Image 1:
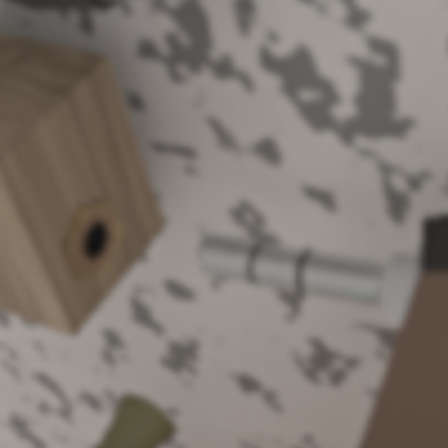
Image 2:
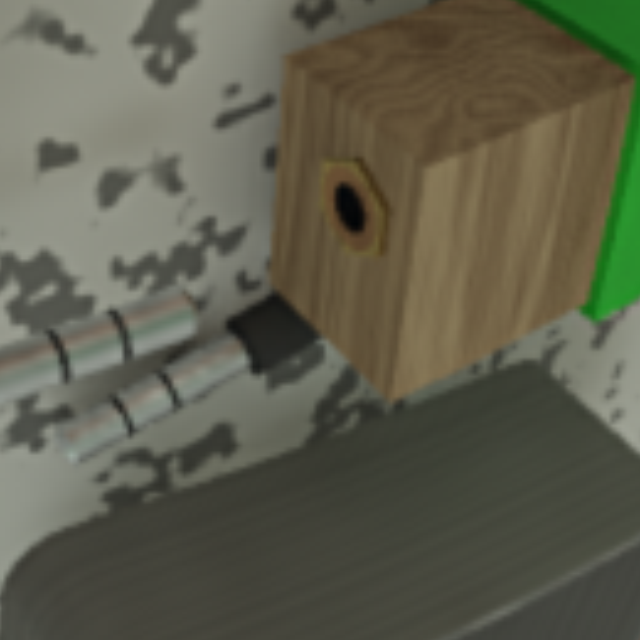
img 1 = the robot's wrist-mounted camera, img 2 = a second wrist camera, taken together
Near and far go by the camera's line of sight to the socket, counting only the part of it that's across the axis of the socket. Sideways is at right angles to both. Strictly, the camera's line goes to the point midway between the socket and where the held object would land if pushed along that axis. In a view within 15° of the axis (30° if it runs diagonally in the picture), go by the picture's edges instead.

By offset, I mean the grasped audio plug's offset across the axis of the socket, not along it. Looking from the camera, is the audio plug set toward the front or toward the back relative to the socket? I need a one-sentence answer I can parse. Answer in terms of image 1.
It is set toward the front.

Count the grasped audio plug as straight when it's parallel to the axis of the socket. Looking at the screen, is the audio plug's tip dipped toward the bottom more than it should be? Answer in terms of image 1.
Yes

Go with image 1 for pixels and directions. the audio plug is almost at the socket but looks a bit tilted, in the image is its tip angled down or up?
its tip is angled down.

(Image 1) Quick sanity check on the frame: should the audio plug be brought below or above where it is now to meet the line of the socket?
Below

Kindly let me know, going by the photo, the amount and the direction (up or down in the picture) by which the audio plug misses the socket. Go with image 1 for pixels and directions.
Up, 2.9 mm
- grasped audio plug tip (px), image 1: (205, 253)
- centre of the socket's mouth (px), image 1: (95, 240)
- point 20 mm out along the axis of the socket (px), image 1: (199, 271)
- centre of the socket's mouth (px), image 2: (349, 208)
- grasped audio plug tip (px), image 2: (189, 308)
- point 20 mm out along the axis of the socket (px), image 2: (210, 263)
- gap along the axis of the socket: 22.8 mm
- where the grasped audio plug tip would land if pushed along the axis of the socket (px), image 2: (348, 244)
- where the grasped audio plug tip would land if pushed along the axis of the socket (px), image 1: (84, 217)

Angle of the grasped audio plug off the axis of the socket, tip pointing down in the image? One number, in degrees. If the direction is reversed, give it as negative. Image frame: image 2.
1

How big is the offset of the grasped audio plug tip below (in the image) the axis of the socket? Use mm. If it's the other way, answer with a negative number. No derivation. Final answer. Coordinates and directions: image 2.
4.0

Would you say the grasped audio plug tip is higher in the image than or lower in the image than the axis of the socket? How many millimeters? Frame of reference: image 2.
lower, 4.0 mm
